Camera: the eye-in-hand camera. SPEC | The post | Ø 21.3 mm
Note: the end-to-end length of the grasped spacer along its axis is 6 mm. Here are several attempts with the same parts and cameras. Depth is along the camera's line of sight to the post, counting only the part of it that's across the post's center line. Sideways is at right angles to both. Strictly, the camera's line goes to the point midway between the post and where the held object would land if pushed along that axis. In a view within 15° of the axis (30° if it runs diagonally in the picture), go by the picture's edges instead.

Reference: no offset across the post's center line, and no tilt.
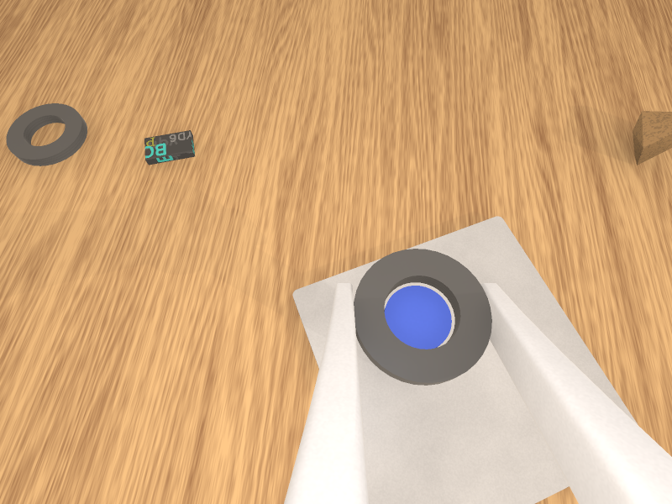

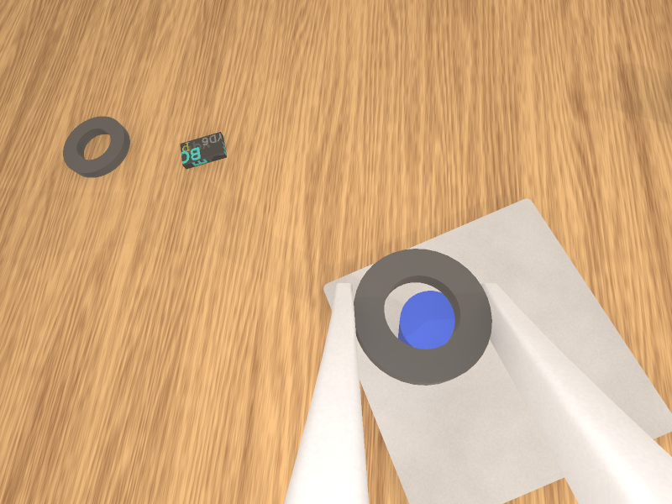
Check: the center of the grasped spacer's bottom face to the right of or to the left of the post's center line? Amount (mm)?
5.0 mm left
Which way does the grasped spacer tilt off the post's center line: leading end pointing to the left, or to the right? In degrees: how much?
8° left
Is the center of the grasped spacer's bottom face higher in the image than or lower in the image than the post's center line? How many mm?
0.1 mm higher
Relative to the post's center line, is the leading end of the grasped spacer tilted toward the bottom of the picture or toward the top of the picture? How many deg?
6° down
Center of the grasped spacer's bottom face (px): [418, 316]
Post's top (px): [431, 321]
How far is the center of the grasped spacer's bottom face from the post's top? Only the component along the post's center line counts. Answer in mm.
Unclear when looking along the axis: about 9 to 23 mm. A side view would settle it.

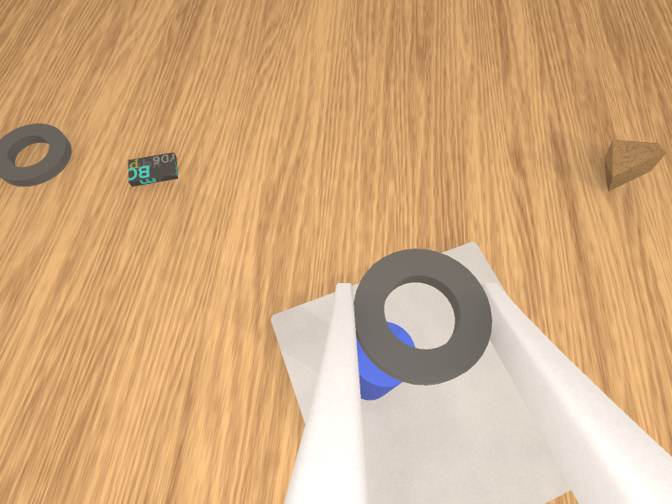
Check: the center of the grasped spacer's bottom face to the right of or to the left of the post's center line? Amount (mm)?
9.9 mm right
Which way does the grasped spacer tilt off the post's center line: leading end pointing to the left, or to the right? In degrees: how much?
1° right
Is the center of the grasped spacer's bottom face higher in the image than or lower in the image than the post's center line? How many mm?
9.3 mm higher
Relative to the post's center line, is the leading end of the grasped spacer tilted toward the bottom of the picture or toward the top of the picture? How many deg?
0°
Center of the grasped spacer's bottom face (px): [418, 316]
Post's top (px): [384, 352]
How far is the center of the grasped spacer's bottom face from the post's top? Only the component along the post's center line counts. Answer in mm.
Unclear when looking along the axis: about 9 to 24 mm. A side view would settle it.

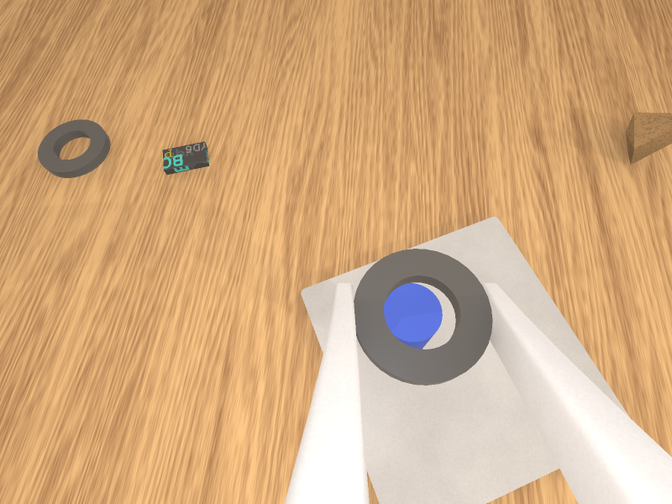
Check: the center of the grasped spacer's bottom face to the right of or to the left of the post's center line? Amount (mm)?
2.8 mm right
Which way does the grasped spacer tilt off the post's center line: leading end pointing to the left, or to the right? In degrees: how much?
0°
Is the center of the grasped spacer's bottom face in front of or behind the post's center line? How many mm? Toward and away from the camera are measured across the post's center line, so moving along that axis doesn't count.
4.6 mm in front
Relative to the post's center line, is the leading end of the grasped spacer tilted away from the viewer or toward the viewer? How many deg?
0°
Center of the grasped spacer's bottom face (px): [418, 316]
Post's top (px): [411, 311]
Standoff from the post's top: 12.8 mm
